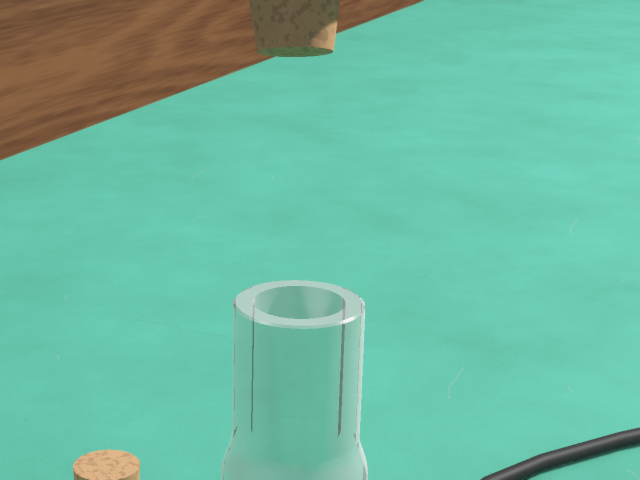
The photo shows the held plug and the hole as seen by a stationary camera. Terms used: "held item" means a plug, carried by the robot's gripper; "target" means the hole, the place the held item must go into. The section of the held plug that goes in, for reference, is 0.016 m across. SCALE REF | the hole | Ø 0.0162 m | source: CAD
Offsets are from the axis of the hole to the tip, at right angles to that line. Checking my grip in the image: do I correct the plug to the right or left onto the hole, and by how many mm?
Right, 2 mm
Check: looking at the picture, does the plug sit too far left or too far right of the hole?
Too far left
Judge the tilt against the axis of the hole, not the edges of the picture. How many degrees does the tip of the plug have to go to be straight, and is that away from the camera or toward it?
18°, away from the camera
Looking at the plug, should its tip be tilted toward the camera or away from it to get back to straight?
away
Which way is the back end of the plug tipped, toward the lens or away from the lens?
Away from the lens
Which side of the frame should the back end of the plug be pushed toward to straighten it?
Right
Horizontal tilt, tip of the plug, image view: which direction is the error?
Right
